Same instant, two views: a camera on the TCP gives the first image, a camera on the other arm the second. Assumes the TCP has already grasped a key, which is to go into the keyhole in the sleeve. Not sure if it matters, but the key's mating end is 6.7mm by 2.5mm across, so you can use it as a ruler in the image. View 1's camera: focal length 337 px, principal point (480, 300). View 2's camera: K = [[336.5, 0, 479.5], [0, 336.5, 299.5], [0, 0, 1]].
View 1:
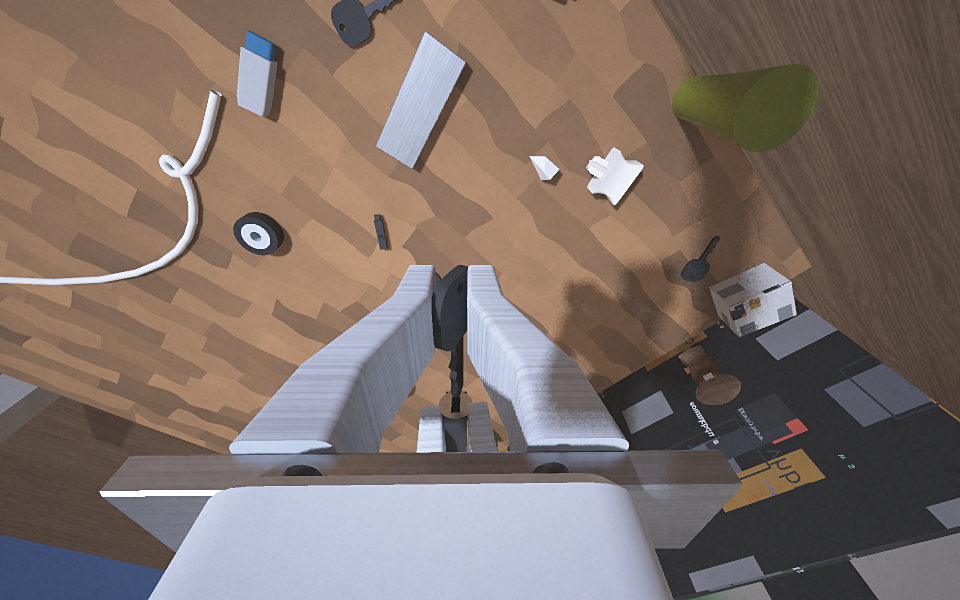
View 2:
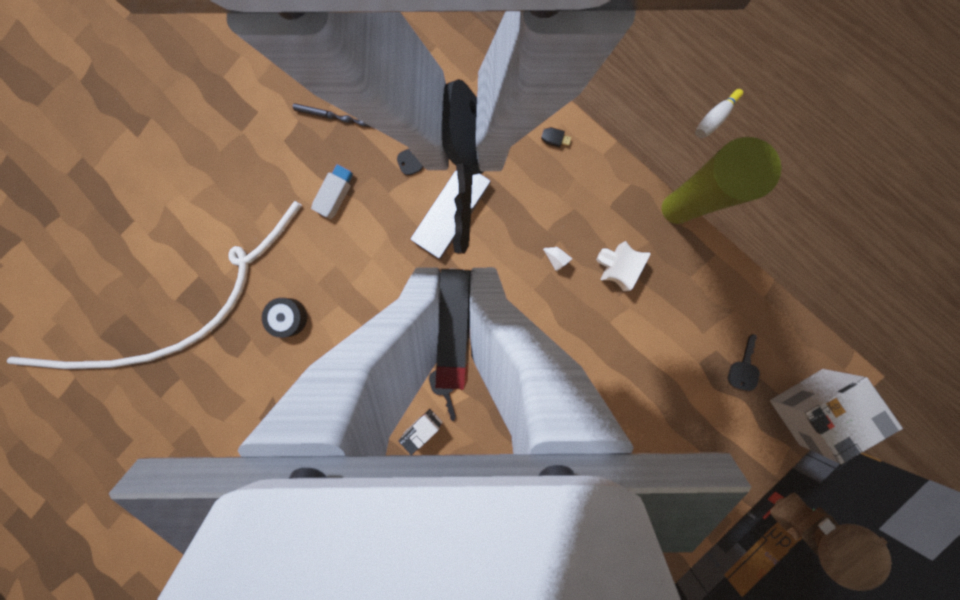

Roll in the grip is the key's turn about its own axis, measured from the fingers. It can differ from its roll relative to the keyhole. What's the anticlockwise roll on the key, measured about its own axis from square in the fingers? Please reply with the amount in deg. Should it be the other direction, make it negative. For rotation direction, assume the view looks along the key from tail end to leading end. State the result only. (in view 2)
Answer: -25
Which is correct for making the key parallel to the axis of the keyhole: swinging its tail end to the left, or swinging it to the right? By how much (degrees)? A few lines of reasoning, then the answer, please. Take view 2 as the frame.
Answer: Leading end at (459, 253)
30 mm back along its center line: (465, 156)
If it were straight, that would be at (464, 154)
The difference has a component of 0.8 px to the right
At about 3.31 px/mm, that's 0.8 / 3.31 = 0.2 mm
Its tail end leans asin(0.2 / 30) = 0° that way
Answer: 0 degrees
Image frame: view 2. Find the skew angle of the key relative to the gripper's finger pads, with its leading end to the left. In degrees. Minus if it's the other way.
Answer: 1
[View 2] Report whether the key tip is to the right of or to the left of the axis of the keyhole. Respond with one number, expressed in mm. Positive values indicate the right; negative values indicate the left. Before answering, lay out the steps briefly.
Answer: Leading end at (459, 253), keyhole at (457, 271)
Gap along the axis ≈ 5.5 mm
Pushed straight in, it lands at (458, 271)
Its miss has a component of 1.2 px to the right
Scale that way ≈ 3.37 px/mm
Offset = 1.2 / 3.37 = 0.4 mm
Answer: 0.4
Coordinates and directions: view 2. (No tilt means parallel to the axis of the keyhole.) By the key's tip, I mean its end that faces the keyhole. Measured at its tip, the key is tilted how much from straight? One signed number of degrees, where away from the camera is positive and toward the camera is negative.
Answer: -2°
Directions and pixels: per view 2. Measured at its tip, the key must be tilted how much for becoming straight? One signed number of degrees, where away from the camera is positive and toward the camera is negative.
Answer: +2°
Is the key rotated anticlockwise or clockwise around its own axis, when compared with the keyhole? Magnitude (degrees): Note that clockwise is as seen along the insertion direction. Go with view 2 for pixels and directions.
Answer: Clockwise, 25 degrees
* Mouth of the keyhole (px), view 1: (455, 404)
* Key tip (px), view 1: (456, 394)
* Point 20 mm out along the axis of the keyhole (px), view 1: (454, 365)
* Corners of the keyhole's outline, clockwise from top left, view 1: (451, 396), (460, 396), (459, 412), (450, 412)
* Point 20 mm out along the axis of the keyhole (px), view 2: (460, 205)
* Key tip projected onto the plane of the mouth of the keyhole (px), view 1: (456, 404)
